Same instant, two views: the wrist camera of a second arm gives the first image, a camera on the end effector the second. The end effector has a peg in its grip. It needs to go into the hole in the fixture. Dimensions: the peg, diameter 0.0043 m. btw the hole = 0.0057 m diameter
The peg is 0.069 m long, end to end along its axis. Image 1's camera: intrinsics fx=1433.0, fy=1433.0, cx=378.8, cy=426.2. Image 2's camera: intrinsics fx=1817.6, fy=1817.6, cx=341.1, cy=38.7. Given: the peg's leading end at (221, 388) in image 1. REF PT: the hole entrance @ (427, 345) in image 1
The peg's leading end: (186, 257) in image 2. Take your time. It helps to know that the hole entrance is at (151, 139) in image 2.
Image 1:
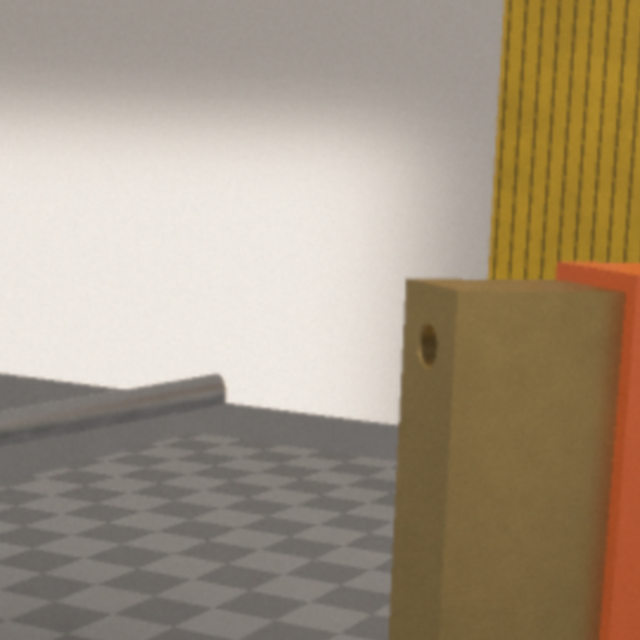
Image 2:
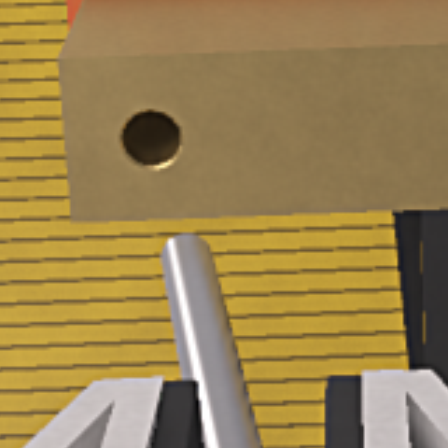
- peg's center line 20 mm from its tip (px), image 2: (207, 351)
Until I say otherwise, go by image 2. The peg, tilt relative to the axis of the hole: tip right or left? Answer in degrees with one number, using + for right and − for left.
-7
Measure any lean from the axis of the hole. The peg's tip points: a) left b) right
a
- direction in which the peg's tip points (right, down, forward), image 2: [-0.16, -0.22, 0.96]
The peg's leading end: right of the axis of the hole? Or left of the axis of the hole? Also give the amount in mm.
5 mm right
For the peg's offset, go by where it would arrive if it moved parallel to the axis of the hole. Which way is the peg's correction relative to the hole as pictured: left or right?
Left
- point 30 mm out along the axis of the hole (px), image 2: (120, 267)
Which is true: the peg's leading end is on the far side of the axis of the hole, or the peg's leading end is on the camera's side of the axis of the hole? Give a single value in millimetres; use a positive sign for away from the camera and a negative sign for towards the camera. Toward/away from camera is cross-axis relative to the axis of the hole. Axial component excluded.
-2
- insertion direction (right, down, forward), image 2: [-0.02, -0.30, 0.95]
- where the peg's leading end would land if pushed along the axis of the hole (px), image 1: (426, 385)
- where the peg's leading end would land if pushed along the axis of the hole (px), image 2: (206, 133)
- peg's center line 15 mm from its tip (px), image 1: (109, 409)
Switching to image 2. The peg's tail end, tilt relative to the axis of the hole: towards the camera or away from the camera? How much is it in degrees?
6 deg towards
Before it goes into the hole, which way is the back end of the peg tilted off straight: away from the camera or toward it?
The back end is tilted 6° toward the camera.
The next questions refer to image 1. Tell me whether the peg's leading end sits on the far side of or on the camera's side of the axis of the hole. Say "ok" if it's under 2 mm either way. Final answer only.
ok
